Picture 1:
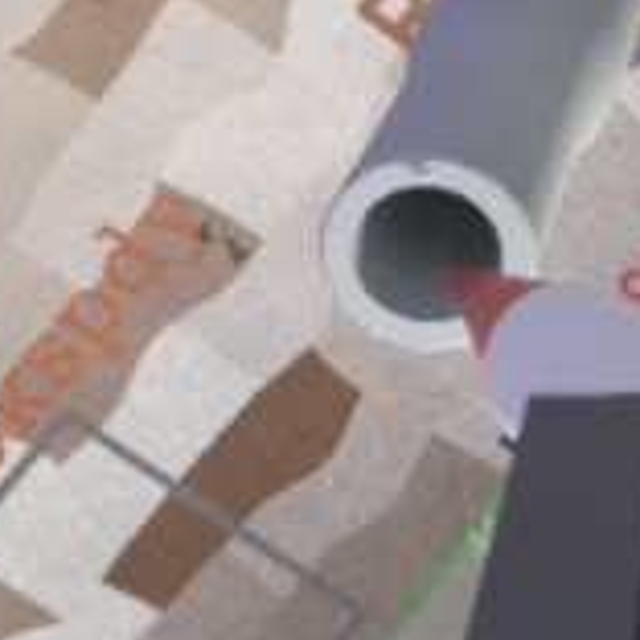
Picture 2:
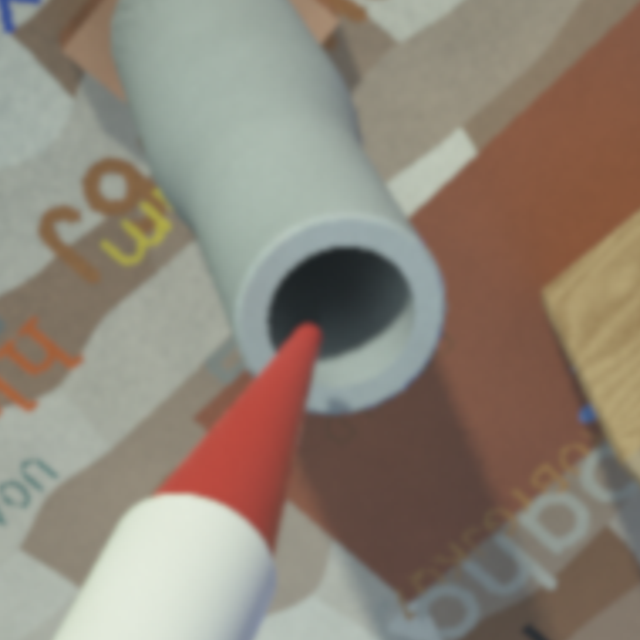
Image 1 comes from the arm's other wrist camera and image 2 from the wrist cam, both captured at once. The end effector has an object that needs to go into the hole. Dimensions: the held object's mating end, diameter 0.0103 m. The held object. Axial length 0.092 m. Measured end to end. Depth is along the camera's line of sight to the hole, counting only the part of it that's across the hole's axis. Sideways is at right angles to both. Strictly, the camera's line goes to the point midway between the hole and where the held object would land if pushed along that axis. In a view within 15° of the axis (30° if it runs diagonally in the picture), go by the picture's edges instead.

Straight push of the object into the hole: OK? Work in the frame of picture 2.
No. Tilt the object's tail end 26° to the right, pivoting on its tip. Shift the object 3 mm to the right and 2 mm away from the viewer. Then guide it straight in.
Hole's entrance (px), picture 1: (427, 254)
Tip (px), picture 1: (460, 278)
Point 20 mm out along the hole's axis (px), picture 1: (377, 361)
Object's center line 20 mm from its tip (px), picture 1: (525, 330)
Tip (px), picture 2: (309, 336)
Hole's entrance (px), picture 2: (341, 317)
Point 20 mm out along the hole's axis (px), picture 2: (390, 415)
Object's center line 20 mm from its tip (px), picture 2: (239, 475)
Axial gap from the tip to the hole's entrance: 5 mm
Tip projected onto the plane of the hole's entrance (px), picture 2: (299, 314)
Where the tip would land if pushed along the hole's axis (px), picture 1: (470, 256)
